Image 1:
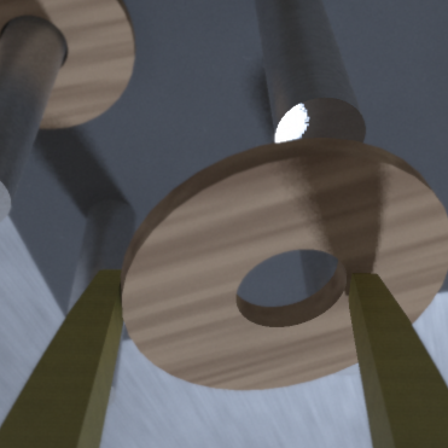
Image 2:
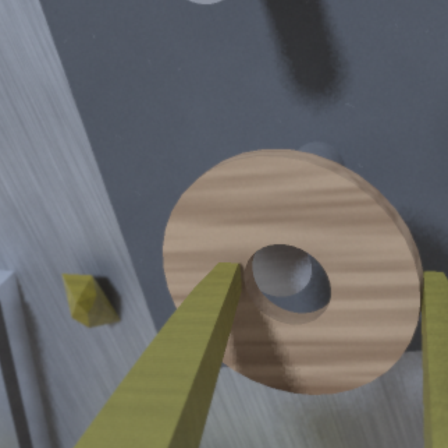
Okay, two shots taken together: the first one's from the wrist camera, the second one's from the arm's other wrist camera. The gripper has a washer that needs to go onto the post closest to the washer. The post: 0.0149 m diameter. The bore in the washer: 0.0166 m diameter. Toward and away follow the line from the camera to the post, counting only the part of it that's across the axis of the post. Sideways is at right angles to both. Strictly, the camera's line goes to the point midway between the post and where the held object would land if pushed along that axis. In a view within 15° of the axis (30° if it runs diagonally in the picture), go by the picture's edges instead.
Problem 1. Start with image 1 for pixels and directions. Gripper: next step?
Swing the washer's back end 9 degrees left, pivoting on its leading end. Shift the washer 9 mm right and 8 mm toward the camera. Then slide it straight on.
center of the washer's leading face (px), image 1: (284, 269)
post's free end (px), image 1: (320, 135)
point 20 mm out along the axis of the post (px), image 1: (341, 218)
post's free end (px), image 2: (277, 266)
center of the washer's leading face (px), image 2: (294, 274)
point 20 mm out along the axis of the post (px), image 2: (257, 316)
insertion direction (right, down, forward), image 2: [0.09, -0.49, 0.87]
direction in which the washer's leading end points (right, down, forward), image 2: [0.24, -0.47, 0.85]
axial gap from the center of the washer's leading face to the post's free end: 20 mm
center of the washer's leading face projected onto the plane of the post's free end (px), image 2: (311, 227)
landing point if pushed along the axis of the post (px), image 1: (273, 182)
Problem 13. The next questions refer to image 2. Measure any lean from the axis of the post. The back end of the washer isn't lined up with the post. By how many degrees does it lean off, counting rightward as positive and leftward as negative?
-8°
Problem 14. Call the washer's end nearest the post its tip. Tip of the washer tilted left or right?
Right
